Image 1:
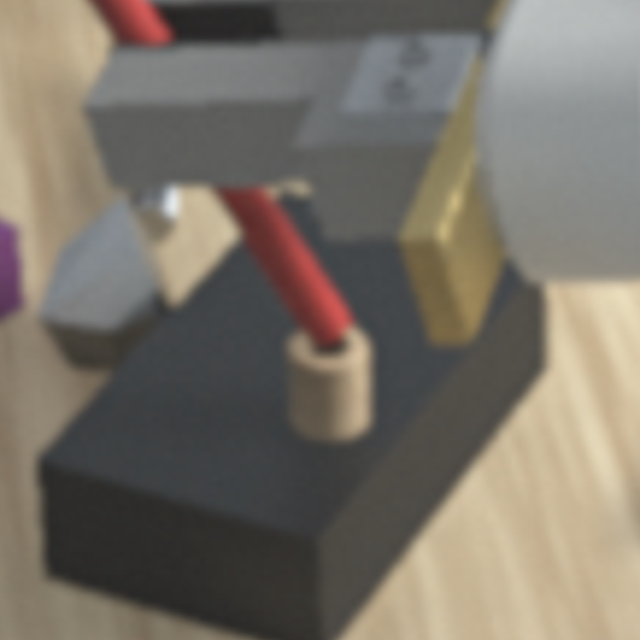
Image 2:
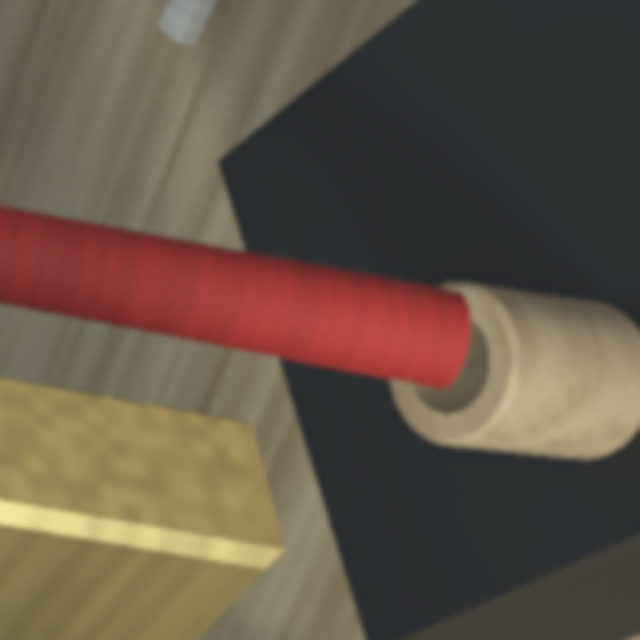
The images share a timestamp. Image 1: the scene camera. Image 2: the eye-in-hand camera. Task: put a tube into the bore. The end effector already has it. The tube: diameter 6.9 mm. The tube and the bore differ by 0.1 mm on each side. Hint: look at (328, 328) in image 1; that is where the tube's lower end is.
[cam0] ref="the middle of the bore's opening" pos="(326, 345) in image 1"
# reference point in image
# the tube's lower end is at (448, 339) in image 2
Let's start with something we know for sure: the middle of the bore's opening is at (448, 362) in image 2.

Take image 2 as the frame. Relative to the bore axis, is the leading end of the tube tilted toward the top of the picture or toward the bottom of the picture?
down
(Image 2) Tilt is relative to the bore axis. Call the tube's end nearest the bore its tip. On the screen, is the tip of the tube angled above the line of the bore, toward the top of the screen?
No
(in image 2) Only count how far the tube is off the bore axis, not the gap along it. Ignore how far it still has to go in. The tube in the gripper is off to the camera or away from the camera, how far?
To the camera, 1.3 mm.
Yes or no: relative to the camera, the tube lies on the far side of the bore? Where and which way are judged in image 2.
No
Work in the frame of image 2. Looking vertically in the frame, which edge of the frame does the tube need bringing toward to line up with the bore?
The bottom edge
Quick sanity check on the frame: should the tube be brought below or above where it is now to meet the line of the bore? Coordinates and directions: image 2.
Below
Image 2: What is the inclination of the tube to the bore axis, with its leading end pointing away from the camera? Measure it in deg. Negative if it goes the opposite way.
-25
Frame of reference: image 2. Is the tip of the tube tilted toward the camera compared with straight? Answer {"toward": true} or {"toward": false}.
{"toward": true}
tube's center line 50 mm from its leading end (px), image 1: (181, 101)
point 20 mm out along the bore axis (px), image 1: (322, 231)
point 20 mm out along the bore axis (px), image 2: (223, 335)
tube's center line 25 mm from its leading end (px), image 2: (92, 272)
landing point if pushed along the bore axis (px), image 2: (465, 341)
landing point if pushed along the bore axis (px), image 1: (328, 337)
